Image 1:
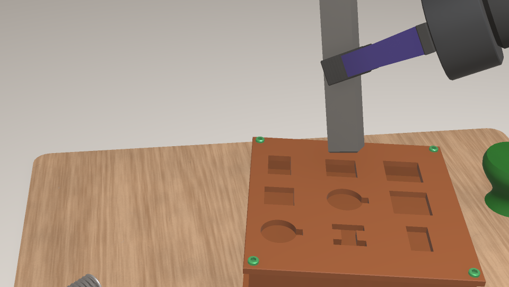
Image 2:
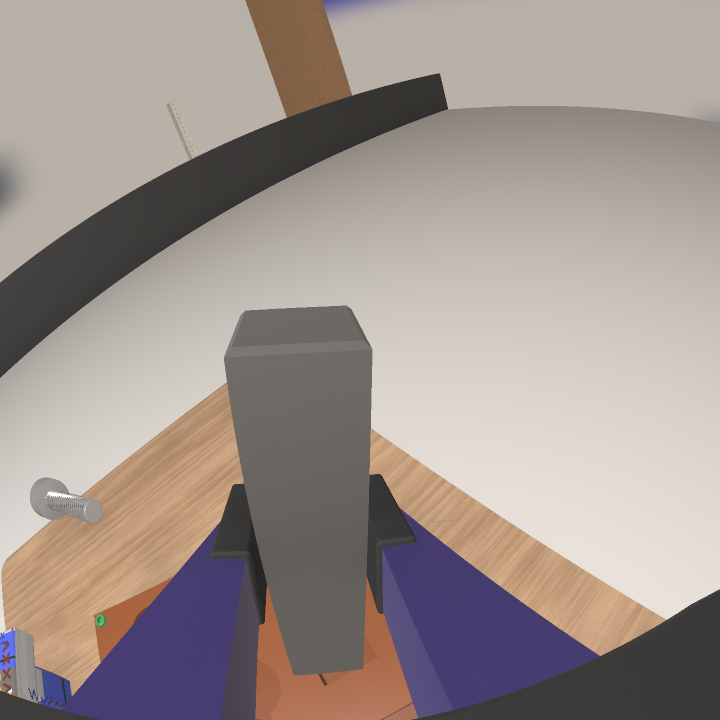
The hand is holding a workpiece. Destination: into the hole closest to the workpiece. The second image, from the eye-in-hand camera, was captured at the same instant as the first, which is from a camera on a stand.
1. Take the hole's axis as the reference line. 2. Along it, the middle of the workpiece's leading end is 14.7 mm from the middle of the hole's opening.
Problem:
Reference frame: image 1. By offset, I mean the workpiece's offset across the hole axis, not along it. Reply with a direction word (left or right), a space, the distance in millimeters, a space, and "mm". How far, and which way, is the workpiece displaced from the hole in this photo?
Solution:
right 2.2 mm
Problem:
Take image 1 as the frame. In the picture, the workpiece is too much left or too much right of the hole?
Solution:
Too much right
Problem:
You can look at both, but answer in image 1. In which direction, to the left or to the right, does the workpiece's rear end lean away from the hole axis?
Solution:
left
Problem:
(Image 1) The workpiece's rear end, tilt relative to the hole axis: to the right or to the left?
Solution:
left
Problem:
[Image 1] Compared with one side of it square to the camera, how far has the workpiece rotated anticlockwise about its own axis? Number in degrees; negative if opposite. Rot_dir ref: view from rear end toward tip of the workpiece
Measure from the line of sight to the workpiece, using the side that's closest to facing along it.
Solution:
-13
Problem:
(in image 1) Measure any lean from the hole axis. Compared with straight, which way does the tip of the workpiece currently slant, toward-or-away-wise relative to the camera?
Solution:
Toward the camera
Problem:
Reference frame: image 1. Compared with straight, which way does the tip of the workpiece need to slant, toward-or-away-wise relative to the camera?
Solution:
Away from the camera
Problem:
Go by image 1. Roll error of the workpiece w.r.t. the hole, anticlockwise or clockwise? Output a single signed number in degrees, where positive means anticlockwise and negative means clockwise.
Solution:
-18
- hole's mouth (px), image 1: (341, 168)
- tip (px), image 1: (346, 150)
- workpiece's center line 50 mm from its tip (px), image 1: (342, 75)
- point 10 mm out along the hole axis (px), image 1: (342, 155)
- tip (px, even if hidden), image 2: (324, 646)
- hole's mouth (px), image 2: (337, 647)
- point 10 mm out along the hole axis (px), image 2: (327, 642)
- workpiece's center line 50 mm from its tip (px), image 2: (313, 546)
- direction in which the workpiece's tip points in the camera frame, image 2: [-0.01, 0.92, 0.39]
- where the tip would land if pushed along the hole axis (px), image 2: (339, 653)
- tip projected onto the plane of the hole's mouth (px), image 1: (344, 168)
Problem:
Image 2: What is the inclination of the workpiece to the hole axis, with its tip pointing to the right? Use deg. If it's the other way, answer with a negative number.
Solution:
-15
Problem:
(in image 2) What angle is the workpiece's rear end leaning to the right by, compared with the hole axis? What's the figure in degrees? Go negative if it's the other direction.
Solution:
15
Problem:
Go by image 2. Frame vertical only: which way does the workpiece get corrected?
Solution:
Toward the top
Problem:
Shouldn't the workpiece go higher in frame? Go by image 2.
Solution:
Yes
